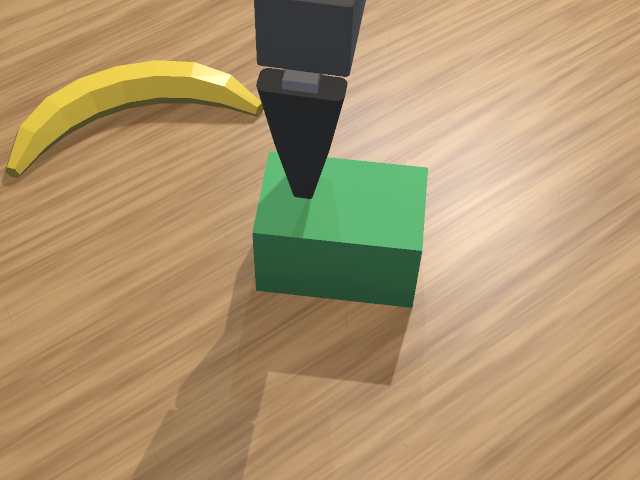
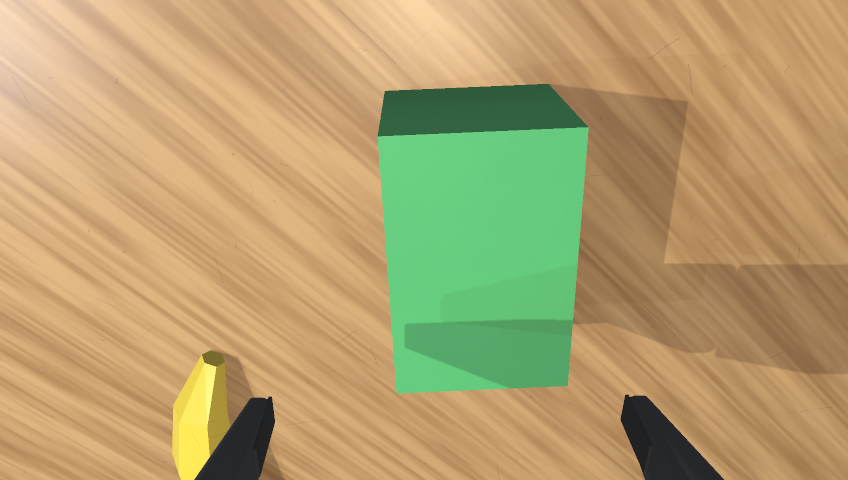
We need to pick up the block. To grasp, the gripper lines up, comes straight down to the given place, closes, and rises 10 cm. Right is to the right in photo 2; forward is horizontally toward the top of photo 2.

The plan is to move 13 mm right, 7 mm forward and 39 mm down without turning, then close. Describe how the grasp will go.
The fingers miss it, and close on air.

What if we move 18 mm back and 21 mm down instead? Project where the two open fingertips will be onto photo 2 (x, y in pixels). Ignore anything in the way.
(294, 406) and (592, 404)

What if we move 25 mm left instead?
(170, 410) and (521, 408)

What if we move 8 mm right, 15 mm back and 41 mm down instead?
(328, 356) and (601, 355)
